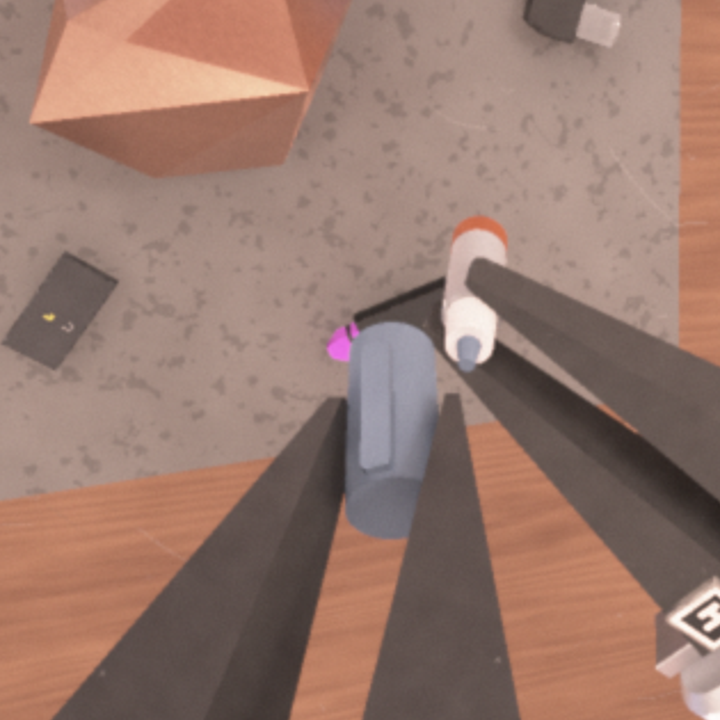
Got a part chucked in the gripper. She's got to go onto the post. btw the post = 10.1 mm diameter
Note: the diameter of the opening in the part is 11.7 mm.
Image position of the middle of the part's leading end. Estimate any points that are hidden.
x=392, y=353

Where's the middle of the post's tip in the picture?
x=466, y=365

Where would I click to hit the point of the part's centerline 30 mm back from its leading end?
x=394, y=478

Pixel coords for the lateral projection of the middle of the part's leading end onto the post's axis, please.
x=464, y=381

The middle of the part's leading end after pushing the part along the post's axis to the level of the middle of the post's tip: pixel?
x=395, y=337

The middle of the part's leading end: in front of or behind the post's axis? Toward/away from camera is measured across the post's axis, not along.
In front

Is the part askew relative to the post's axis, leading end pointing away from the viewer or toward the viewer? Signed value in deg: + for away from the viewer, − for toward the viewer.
-4

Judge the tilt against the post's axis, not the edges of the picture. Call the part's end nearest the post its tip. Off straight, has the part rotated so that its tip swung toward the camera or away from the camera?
Toward the camera

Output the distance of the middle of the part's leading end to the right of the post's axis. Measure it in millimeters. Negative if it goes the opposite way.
-13.6

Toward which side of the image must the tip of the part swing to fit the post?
Right
